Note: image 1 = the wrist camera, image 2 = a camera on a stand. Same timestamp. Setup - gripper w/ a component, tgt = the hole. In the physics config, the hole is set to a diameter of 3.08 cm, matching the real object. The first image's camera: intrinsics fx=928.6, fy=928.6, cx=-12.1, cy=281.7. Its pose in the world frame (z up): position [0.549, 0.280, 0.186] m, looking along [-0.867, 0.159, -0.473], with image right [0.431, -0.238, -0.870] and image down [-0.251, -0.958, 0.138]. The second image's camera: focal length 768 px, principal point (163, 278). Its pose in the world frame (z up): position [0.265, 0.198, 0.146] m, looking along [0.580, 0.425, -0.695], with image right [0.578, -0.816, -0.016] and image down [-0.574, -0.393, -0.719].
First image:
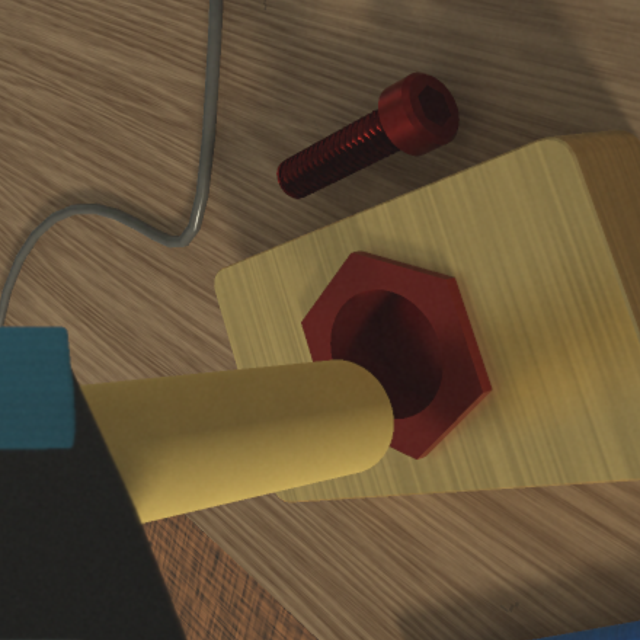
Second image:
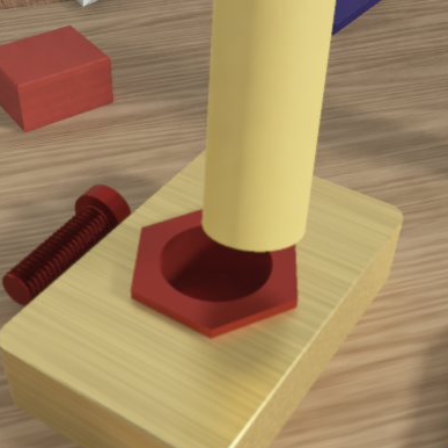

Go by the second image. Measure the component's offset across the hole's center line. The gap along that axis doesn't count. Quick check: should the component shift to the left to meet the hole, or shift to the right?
It should shift to the left.

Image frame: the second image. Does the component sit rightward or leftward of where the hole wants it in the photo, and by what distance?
Rightward, 9.1 mm

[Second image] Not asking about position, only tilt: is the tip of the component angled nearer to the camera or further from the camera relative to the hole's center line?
nearer

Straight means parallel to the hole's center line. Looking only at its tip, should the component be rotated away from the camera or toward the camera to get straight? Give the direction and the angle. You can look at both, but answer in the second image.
Away from the camera, 12°

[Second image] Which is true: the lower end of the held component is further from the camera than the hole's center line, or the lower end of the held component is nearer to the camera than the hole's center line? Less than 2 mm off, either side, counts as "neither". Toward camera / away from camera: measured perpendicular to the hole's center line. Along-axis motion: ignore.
nearer

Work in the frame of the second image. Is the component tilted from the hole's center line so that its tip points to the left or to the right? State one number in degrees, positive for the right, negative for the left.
-1
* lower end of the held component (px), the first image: (339, 416)
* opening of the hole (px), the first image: (383, 354)
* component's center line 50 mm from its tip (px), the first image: (192, 440)
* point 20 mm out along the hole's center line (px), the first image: (323, 369)
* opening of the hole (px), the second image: (215, 261)
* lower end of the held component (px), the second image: (253, 225)
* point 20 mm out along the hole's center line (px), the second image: (218, 203)
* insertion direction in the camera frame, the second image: [0.02, 0.72, 0.70]
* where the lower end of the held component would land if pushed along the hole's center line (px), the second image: (248, 278)
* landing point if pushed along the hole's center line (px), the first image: (394, 400)

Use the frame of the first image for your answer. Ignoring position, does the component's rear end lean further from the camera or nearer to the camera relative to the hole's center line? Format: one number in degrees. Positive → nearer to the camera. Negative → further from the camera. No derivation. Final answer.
11

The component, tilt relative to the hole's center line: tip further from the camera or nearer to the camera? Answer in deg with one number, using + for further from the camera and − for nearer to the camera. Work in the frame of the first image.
11
